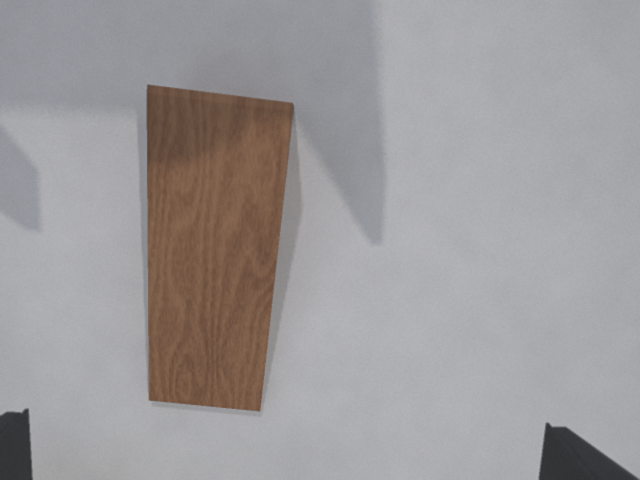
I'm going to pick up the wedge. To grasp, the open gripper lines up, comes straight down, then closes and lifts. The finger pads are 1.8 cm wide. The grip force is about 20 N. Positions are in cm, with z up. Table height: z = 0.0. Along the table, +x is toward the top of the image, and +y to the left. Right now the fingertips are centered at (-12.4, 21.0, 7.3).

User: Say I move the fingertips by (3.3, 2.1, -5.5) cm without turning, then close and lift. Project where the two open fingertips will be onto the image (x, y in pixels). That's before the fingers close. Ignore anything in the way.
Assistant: (32, 220) and (387, 234)

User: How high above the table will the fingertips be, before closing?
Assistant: 1.9 cm

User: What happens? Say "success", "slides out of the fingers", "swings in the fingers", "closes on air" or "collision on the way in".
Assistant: success
